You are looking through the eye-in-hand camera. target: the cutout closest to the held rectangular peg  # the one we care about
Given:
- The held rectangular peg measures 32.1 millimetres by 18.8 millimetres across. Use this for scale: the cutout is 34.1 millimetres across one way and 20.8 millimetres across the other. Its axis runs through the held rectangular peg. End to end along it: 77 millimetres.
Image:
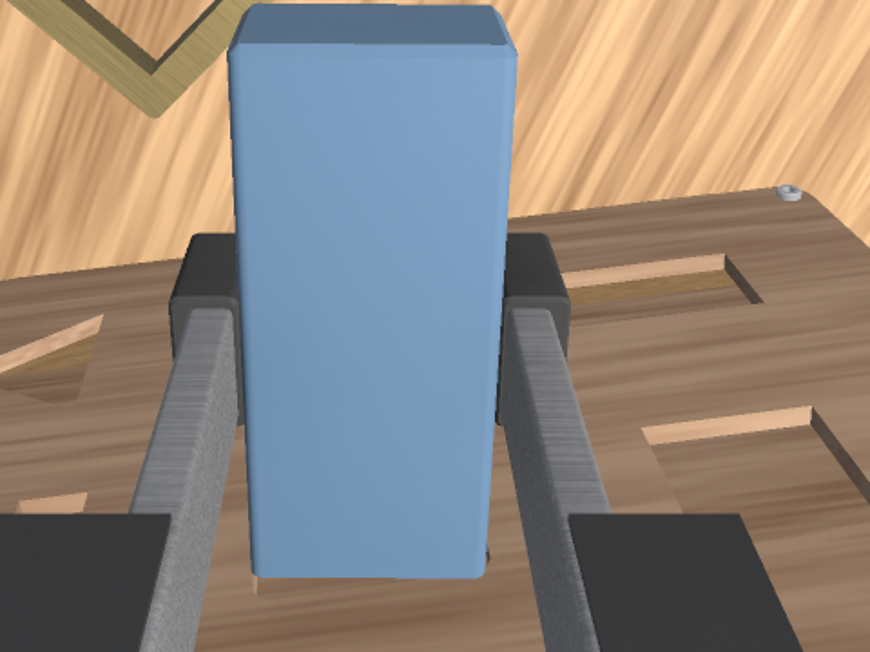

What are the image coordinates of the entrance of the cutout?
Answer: [367, 529]

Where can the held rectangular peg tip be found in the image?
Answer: [368, 532]

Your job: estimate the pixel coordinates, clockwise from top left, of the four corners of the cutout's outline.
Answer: [256, 494], [468, 467], [493, 569], [251, 601]

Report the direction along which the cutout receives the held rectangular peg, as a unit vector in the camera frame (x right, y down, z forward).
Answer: [0.10, 0.92, 0.37]

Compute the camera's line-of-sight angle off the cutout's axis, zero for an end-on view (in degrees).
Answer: 46°

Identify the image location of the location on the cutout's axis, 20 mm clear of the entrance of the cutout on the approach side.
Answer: [354, 422]

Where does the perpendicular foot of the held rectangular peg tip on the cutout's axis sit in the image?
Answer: [365, 510]

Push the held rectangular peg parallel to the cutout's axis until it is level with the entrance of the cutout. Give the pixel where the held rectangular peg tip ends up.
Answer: [370, 552]

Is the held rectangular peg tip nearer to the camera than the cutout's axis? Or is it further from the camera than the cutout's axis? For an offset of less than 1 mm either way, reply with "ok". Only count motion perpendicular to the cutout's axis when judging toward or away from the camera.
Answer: Nearer

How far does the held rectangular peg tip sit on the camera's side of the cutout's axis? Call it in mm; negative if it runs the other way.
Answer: 4

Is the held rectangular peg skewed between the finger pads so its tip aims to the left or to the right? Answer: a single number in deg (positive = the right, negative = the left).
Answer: 0

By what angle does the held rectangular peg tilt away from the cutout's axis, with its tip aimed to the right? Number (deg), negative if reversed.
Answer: -6

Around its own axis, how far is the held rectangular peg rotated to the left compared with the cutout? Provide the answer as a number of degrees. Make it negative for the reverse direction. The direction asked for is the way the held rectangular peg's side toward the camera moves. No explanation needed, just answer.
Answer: 4

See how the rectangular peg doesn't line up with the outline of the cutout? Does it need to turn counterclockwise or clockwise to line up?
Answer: counterclockwise
